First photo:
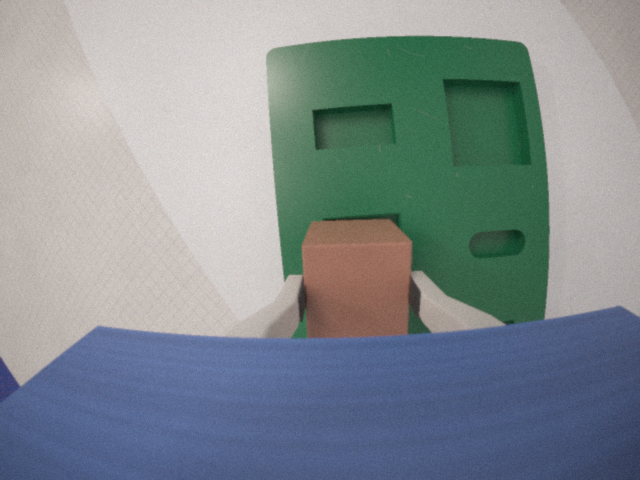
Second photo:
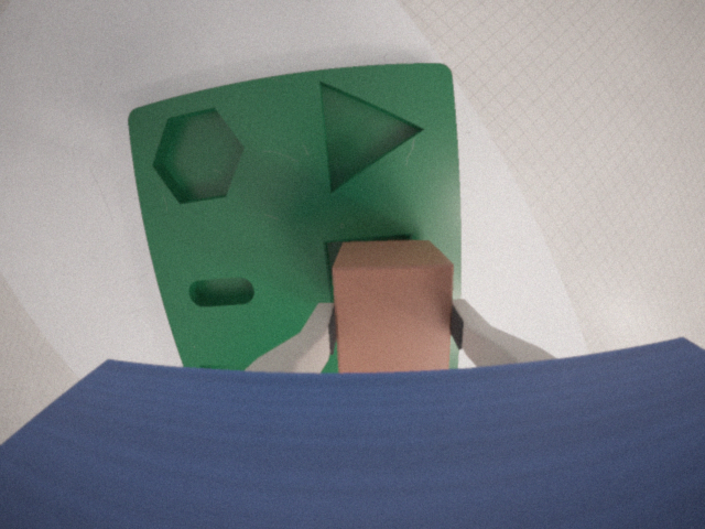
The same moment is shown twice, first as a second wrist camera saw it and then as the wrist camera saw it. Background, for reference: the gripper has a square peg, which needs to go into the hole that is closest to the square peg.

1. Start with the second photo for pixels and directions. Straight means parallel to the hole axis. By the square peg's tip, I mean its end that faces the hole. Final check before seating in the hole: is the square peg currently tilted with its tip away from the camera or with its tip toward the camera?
It is tilted with its tip 6° away from the camera.

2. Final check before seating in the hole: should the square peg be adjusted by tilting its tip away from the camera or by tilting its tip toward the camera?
It should be adjusted by tilting its tip 6° toward the camera.

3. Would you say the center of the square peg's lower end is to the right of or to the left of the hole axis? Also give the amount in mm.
right, 7.0 mm

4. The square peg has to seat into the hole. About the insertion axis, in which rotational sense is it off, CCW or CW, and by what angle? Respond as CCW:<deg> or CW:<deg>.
CW:3

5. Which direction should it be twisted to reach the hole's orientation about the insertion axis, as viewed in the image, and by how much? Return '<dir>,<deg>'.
counterclockwise,3

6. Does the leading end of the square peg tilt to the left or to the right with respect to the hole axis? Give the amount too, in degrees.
right, 2 degrees

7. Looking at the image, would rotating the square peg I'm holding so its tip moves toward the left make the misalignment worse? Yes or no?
No

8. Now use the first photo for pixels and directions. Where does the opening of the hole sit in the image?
[364, 254]

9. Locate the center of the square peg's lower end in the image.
[351, 257]

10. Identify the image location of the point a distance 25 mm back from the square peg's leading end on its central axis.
[354, 273]

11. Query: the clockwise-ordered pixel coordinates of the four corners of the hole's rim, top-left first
[324, 220], [399, 214], [402, 287], [330, 292]

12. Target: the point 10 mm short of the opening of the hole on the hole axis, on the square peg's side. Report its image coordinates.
[365, 257]

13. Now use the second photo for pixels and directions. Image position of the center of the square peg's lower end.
[387, 282]

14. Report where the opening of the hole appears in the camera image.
[371, 279]

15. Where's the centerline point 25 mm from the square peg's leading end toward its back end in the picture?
[390, 299]

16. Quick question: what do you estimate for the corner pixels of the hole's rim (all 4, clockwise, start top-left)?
[325, 243], [410, 235], [413, 312], [334, 319]

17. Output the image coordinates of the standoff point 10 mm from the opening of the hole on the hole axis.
[372, 286]

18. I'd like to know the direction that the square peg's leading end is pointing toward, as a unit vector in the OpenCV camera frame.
[0.04, -0.22, 0.97]

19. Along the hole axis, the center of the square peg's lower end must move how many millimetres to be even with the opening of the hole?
6.3 mm

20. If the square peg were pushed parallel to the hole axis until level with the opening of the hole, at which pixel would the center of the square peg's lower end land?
[385, 277]

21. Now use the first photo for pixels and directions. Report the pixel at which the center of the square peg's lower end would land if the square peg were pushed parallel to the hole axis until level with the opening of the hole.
[351, 255]

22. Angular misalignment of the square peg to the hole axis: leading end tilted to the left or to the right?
left

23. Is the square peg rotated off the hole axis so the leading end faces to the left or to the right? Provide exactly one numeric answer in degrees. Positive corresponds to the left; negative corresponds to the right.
3
